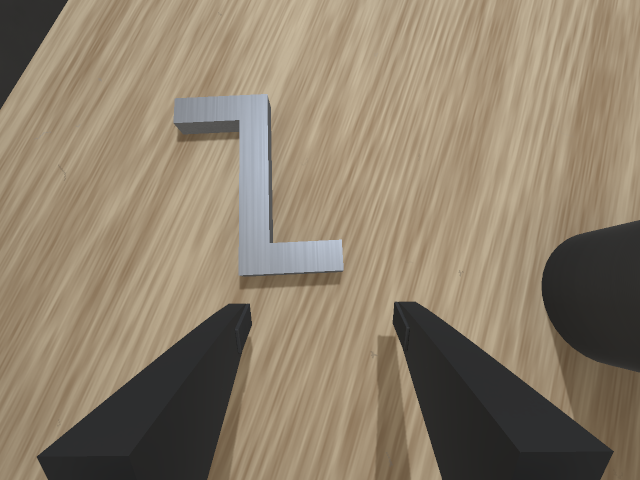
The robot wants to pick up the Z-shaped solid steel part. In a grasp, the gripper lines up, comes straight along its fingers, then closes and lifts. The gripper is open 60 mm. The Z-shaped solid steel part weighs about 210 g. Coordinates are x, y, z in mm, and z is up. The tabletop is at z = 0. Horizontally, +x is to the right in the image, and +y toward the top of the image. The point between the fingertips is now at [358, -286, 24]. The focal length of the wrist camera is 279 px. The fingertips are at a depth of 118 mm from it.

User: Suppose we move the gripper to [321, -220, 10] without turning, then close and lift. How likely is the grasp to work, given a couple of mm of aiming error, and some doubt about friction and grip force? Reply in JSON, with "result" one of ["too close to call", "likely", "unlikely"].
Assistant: {"result": "too close to call"}
